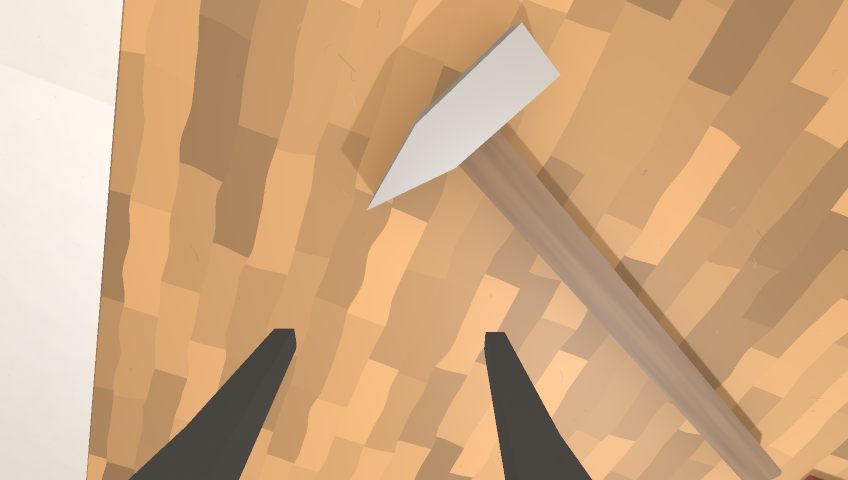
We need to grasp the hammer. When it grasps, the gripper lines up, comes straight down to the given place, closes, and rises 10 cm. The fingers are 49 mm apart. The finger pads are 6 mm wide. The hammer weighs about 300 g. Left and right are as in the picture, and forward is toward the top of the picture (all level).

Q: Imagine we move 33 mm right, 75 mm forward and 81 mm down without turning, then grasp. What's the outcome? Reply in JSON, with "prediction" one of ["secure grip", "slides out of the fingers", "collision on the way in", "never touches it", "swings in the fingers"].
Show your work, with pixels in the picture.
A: Open fingertips: (427, 34) and (562, 35)
Their height above the table: 8 mm
Way in: clear.
The fingers overlap it by 14 mm from their tips.
They meet a corner or a slope.
That's too steep for friction to hold.
Answer: {"prediction": "slides out of the fingers"}

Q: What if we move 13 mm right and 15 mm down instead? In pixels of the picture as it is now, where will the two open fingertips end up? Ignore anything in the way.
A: (355, 306) and (523, 309)

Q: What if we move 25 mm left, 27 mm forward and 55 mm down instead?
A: (265, 177) and (401, 179)

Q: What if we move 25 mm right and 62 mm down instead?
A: (405, 240) and (528, 242)

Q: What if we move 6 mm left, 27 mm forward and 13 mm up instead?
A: (227, 265) and (469, 269)

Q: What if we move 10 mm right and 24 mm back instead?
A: (342, 406) and (516, 409)

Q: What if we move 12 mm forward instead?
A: (289, 297) and (487, 300)
